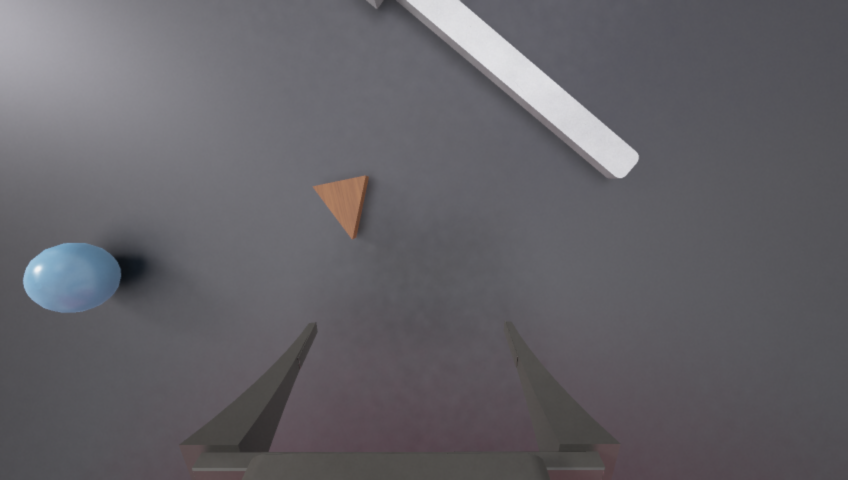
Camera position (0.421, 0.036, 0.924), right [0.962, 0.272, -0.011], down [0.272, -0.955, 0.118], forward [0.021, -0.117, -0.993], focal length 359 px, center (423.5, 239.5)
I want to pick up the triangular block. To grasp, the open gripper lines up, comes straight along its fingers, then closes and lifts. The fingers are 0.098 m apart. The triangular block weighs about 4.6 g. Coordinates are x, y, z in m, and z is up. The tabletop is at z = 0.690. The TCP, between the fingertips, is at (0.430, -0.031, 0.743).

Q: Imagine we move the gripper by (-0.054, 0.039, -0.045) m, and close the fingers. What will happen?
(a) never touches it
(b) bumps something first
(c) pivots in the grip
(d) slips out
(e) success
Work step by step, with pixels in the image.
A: Open fingertips: (270, 221) and (425, 219)
Their height above the table: 0.008 m
Way in: clear.
The fingers overlap it by 0.005 m from their tips.
Width at the pads: 0.013 m
Once gripped, the pads press on it about 25° from head-on.
Weight: about 4.6 g
Center of mass: (345, 200)
The pads can hold that.
Answer: e

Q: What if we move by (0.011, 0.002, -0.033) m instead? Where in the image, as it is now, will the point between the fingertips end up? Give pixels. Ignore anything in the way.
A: (430, 308)

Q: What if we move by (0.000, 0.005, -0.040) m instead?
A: (415, 296)

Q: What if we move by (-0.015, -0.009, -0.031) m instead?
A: (385, 314)

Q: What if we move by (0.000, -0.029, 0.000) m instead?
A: (395, 376)
